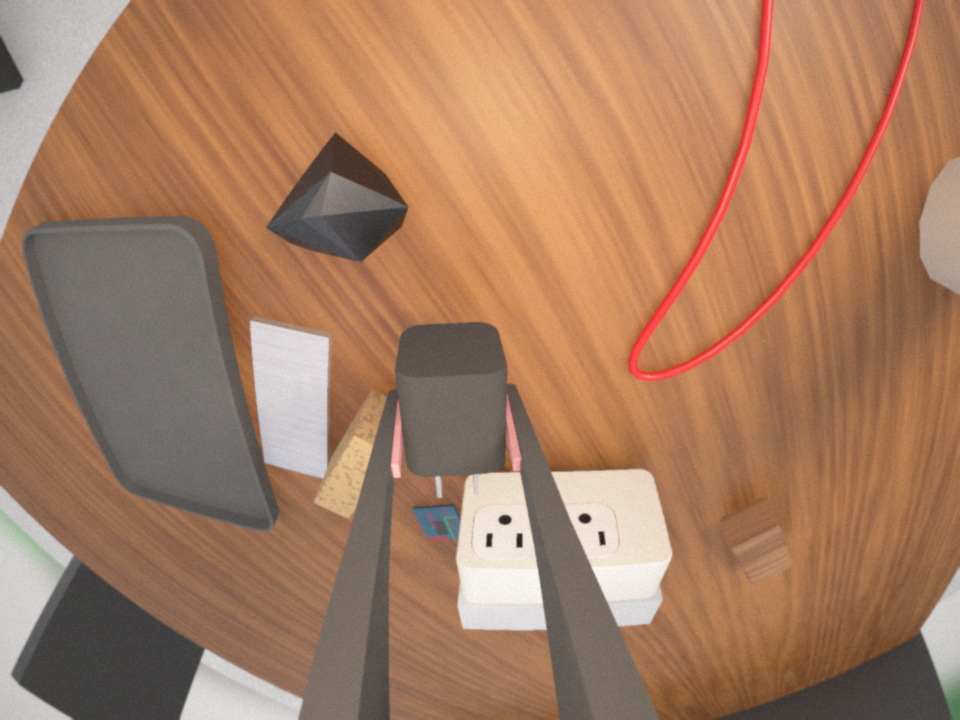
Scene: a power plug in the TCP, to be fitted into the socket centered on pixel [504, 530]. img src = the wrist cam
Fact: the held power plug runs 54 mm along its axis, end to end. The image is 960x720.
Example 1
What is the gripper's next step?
Tilt the power plug's tail end 3° left and 5° towards the camera, pivoting on its tip. Twist it 8° clockwise, as seen from its tail end. Move the power plug 17 mm right and 5 mm away from the camera. Then slide it straight in.
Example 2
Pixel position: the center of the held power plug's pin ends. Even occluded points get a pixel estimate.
(457, 481)
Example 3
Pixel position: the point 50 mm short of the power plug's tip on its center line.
(450, 357)
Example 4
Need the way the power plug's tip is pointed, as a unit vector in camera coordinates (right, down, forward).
[0.01, 0.88, 0.47]
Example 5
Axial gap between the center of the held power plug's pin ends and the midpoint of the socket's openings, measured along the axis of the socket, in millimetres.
41 mm
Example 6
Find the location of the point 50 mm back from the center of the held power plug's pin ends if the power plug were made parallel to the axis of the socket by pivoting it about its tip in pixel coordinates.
(441, 365)
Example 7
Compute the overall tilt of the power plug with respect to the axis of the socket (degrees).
6°
